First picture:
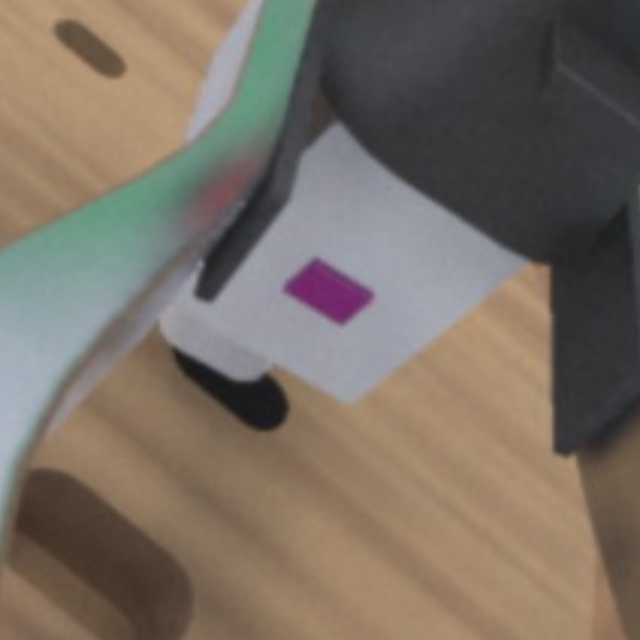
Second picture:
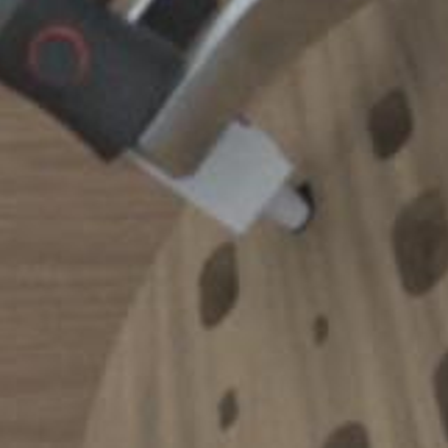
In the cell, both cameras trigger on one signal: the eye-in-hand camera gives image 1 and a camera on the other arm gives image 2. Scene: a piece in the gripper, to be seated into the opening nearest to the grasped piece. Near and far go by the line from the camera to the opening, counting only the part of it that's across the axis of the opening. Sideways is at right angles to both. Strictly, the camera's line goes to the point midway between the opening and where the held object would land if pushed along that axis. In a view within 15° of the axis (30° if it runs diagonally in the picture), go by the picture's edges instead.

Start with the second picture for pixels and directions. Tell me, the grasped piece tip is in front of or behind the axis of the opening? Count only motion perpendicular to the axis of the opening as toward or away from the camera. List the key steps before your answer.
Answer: The second picture: leading end at x=295, y=213, opening at x=300, y=207
The first picture: leading end at x=210, y=342, opening at x=231, y=377
Let g be the gap along the axis, d the offset away from the second picture's camera, and s the offset downward in the second picture
s ≈ 1.2 mm
In the second picture it looks 0.1 mm out along the axis: 0.89 g + 0.45 d = 0.1
In the first picture it looks -3.3 mm across the axis (right is positive): 0.87 d - 0.5 s = -3.3
Solving: g = 1.7 mm, d = -3.1 mm
Final answer: In front
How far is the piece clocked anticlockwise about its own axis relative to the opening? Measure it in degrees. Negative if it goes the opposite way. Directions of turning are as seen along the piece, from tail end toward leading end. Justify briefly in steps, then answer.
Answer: Across its leading end, its midline runs from x=287, y=223 to x=303, y=202
Matched to the opening, that would run from x=286, y=221 to x=304, y=204
So it's rolled about 18° anticlockwise
Final answer: 18
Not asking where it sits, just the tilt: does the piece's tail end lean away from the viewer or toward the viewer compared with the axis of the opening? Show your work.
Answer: Leading end at x=295, y=213
50 mm back along its center line: x=41, y=32
If it were straight, that would be at x=43, y=41
The difference has a component of 7.9 px away from the viewer
At about 1.73 px/mm, that's 7.9 / 1.73 = 4.6 mm
Its tail end leans asin(4.6 / 50) = 5° that way, so its leading end points toward the viewer
Final answer: Away
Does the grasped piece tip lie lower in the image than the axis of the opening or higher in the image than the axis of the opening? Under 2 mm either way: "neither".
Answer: neither
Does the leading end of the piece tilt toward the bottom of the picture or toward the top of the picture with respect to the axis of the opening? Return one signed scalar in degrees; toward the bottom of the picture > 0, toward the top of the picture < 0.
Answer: 1
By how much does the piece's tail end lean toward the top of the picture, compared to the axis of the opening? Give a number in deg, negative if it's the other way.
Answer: 1
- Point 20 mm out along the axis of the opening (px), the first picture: x=361, y=236
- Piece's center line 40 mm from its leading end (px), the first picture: x=535, y=53
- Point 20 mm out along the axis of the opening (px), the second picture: x=206, y=143
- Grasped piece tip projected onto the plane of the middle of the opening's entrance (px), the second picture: x=303, y=218
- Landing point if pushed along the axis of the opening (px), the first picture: x=199, y=354
